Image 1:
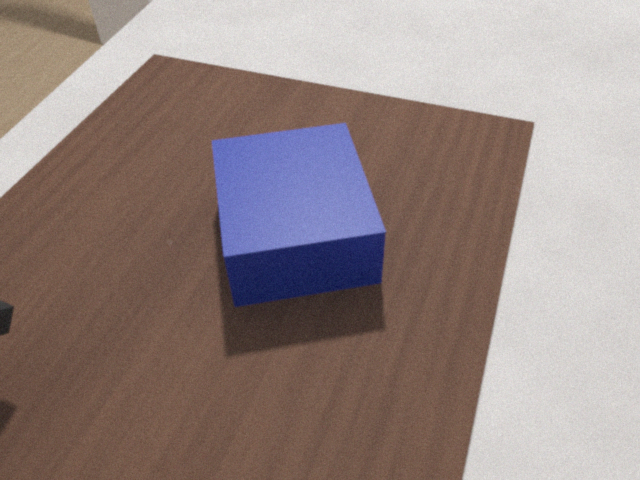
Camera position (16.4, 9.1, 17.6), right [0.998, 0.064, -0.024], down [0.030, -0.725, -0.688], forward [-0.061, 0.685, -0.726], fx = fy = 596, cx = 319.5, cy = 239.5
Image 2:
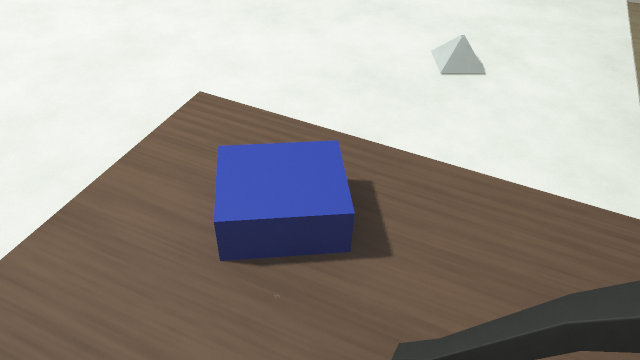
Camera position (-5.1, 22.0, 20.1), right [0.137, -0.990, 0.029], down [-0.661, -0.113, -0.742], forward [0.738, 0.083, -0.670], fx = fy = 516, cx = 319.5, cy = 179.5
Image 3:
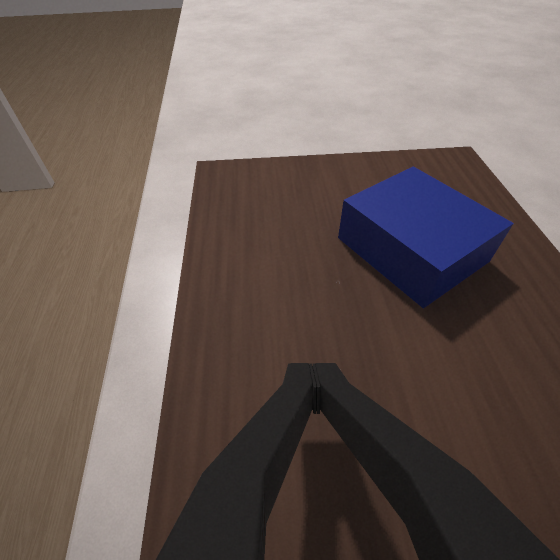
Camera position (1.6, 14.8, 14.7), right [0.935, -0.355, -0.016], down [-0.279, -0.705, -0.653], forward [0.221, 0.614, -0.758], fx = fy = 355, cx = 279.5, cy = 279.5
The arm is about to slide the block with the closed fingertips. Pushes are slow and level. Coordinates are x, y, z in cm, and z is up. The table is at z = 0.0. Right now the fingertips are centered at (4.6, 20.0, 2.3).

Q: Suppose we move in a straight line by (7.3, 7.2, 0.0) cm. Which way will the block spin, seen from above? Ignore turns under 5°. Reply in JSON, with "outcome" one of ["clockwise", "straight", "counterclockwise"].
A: {"outcome": "clockwise"}

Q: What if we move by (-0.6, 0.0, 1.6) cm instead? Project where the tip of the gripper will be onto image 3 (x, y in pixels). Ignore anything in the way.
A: (298, 359)

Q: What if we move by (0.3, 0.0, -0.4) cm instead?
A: (319, 376)

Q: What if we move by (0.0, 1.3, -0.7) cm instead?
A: (298, 356)

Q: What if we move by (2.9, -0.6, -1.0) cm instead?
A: (382, 374)

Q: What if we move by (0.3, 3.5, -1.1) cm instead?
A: (285, 316)

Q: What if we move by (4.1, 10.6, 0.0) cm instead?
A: (301, 193)

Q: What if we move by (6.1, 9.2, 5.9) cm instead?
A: (360, 90)
